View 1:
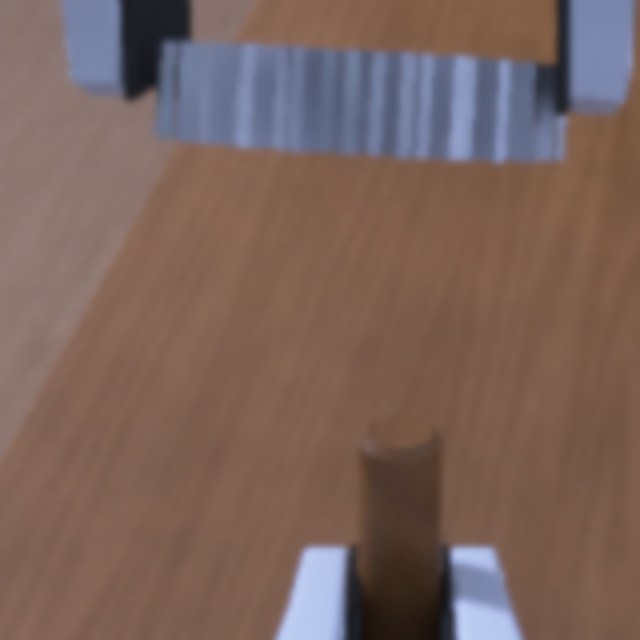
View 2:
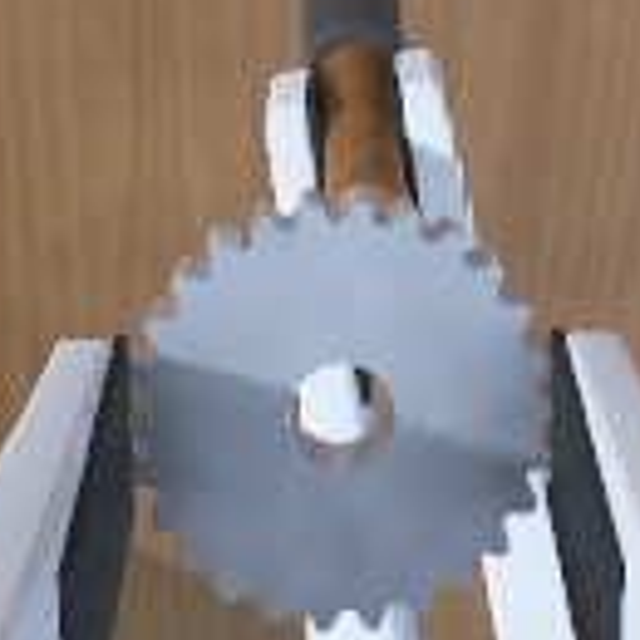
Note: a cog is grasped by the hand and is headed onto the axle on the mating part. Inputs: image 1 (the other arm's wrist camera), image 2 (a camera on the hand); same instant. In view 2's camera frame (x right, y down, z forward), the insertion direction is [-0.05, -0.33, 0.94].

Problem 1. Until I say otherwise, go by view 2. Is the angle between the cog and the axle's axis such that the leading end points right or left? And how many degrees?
left, 1.2 degrees
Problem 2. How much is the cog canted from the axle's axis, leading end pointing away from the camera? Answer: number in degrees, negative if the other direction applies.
18.0
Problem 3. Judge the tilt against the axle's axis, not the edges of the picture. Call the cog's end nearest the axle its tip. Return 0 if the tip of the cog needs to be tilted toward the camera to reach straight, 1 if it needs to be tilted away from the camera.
0
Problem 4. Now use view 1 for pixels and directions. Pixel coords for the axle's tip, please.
(400,431)
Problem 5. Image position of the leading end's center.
(359,146)
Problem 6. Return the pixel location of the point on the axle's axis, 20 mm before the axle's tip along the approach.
(400,222)
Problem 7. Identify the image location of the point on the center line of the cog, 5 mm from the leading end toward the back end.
(362,86)
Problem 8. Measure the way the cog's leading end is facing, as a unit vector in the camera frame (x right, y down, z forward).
[-0.06, 1.00, 0.07]
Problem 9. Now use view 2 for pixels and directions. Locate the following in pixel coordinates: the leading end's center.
(339,391)
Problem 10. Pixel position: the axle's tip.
(367,224)
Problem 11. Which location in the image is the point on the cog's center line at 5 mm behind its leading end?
(341,408)
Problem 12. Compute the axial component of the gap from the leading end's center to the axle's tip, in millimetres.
26.8 mm
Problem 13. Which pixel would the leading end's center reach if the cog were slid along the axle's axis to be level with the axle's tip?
(332,231)
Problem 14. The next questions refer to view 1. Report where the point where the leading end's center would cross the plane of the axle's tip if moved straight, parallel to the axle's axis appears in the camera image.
(362,431)
